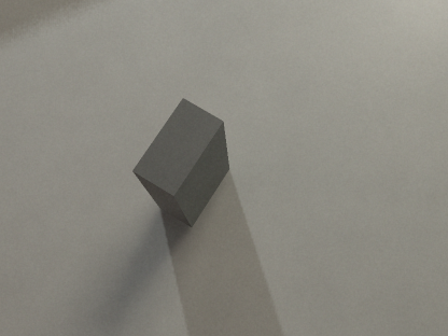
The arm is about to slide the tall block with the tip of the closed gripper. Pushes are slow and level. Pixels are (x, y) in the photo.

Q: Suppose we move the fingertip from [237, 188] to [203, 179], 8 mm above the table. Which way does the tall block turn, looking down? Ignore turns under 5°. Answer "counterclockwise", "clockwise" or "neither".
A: counterclockwise
